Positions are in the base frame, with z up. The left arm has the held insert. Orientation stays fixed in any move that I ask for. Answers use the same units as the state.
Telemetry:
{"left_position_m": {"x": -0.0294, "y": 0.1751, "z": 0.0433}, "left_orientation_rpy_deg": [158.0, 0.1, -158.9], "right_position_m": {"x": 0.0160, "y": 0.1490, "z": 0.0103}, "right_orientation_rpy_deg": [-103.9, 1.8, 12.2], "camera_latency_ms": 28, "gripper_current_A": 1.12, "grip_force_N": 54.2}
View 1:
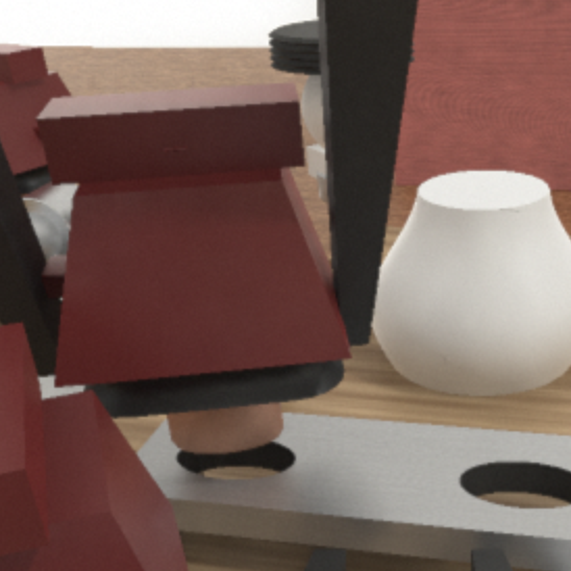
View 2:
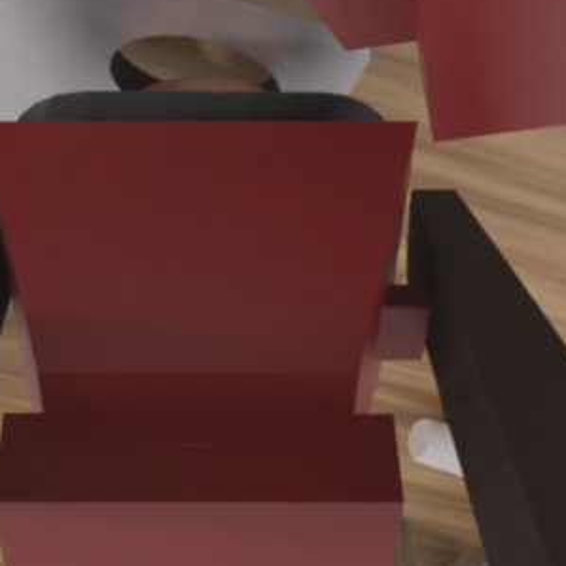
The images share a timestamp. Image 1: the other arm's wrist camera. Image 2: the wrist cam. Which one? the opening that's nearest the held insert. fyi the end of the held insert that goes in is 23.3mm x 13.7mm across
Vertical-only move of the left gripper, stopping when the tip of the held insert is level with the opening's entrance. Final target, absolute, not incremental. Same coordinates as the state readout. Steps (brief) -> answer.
Now at {"x": -0.0294, "y": 0.1751, "z": 0.0433}
Move by {"x": 0.0000, "y": 0.0000, "z": -0.0043}
x: -0.0294 + 0.0000 = -0.0294
y: 0.1751 + 0.0000 = 0.1751
z: 0.0433 - 0.0043 = 0.0390
So: {"x": -0.0294, "y": 0.1751, "z": 0.0390}
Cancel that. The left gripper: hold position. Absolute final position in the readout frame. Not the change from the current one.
{"x": -0.0294, "y": 0.1751, "z": 0.0433}
